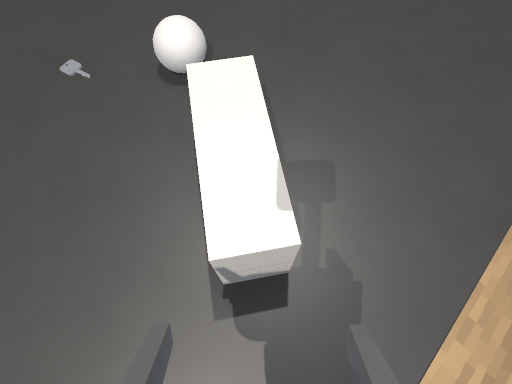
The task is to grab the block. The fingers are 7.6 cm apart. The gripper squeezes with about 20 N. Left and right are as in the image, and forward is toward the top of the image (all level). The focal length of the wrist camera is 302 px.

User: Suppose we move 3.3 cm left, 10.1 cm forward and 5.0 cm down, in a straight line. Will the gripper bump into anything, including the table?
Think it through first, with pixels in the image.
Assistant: Path of the gripper's tip: [258, 333] to [212, 182]
Height above the table: 16.1 cm to 11.1 cm
Nothing is in the way.
Answer: No
